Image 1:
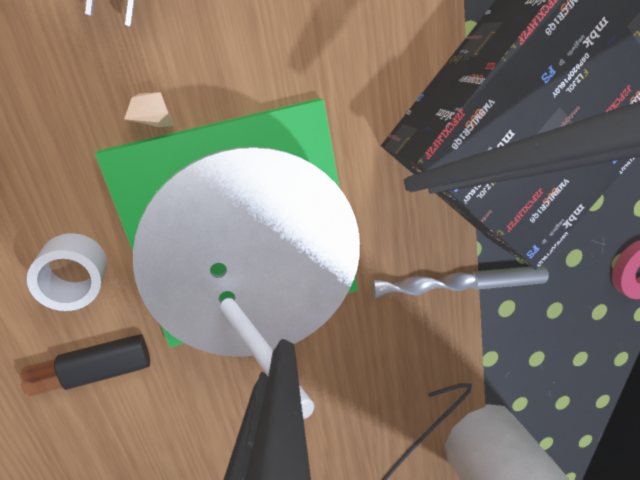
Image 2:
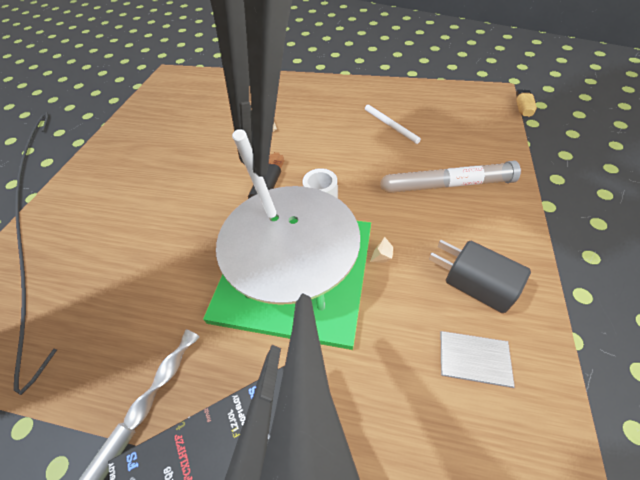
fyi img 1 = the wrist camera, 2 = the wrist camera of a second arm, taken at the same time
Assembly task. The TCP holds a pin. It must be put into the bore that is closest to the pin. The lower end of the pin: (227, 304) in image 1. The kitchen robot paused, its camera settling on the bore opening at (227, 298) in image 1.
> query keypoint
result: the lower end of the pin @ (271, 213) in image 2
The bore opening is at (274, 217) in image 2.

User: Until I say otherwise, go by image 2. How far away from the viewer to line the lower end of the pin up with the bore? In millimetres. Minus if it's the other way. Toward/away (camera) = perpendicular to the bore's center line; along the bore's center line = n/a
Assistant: -0.9
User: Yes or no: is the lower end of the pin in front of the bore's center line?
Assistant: No
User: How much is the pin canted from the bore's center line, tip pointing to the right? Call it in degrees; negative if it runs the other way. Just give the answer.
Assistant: 4
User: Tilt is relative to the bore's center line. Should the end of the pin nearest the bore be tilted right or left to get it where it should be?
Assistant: left
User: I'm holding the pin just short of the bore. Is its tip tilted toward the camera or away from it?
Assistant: Away from the camera.
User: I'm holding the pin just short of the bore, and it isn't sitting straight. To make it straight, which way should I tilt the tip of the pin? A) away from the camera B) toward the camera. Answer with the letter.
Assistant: B
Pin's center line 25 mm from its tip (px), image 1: (248, 333)
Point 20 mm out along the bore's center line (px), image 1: (231, 324)
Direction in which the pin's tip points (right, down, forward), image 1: [-0.44, -0.28, 0.85]
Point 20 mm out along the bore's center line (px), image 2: (268, 195)
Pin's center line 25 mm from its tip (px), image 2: (262, 191)
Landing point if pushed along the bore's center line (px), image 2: (272, 217)
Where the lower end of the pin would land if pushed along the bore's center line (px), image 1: (226, 301)
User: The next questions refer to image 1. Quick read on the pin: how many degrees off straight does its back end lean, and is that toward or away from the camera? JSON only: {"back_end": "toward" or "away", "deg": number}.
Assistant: {"back_end": "toward", "deg": 3}
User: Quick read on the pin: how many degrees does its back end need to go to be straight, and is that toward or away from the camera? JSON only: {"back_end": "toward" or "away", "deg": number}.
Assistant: {"back_end": "away", "deg": 3}
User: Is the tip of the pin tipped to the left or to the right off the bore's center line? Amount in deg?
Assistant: 12 degrees left
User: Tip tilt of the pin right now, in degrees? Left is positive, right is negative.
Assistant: +12°
